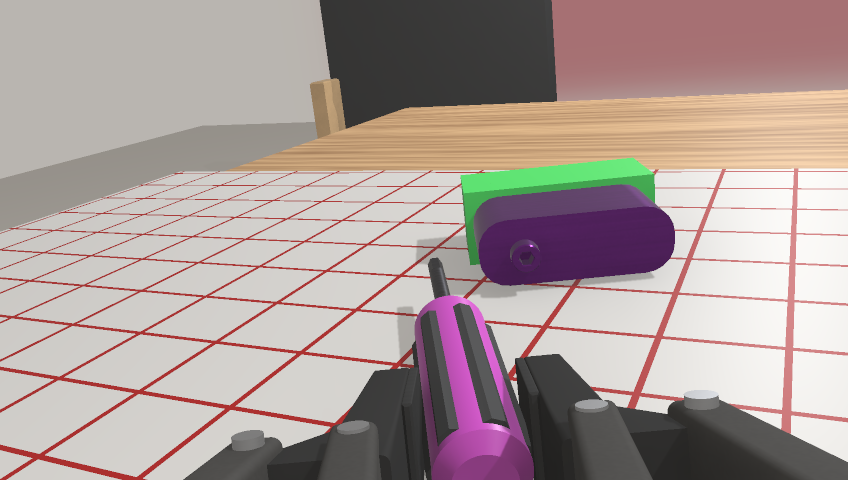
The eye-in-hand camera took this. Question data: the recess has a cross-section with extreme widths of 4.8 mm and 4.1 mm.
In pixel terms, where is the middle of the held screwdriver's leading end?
[434, 263]

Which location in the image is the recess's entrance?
[526, 258]

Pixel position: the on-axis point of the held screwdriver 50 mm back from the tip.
[449, 328]

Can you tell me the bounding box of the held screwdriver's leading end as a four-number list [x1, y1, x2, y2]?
[427, 257, 441, 269]

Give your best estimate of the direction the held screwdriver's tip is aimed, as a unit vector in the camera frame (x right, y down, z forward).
[-0.06, -0.29, 0.96]

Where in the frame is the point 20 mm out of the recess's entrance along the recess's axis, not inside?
[535, 281]

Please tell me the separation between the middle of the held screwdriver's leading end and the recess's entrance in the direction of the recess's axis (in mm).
2 mm

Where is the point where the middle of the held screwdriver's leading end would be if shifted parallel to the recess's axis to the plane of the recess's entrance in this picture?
[434, 262]

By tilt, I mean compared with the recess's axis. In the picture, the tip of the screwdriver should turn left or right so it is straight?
right

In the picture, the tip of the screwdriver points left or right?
left
